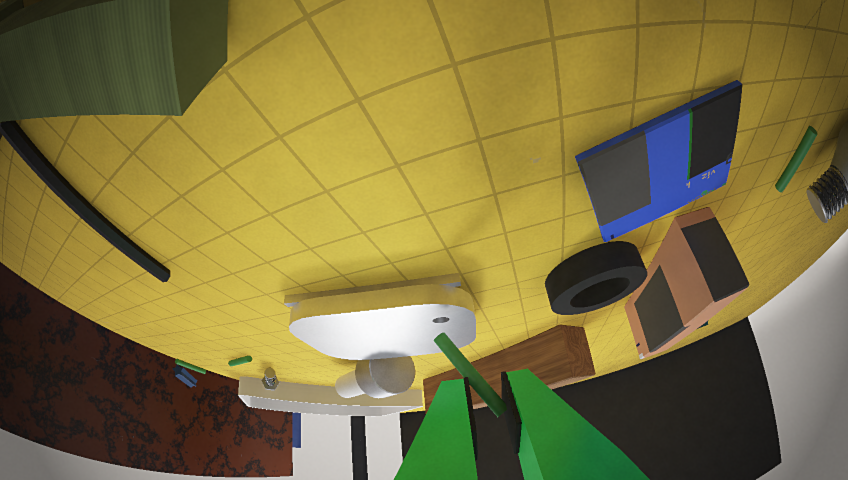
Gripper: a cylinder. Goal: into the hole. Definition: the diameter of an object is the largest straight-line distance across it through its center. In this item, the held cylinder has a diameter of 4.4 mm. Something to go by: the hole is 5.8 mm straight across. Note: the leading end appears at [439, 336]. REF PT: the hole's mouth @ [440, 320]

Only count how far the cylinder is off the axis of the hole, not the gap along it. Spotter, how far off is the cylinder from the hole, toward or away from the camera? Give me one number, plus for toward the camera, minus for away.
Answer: +3.7 mm
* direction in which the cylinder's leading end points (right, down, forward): [-0.58, -0.62, 0.52]
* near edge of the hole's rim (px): [440, 317]
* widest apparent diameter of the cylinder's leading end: 14 px
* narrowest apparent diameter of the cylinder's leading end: 4 px
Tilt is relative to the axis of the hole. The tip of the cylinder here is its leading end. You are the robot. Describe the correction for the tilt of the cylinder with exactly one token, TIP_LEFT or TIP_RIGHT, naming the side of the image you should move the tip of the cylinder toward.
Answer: TIP_RIGHT
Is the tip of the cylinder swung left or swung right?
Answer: It's swung left.
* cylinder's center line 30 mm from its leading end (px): [501, 410]
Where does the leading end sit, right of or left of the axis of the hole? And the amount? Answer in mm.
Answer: left, 1.1 mm
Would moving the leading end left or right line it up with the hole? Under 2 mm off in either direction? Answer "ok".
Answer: ok
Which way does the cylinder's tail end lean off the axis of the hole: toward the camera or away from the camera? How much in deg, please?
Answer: toward, 3 degrees
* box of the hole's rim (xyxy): [432, 317, 449, 323]
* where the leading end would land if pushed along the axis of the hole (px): [437, 316]
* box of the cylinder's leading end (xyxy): [433, 332, 444, 341]
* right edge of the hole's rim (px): [449, 319]
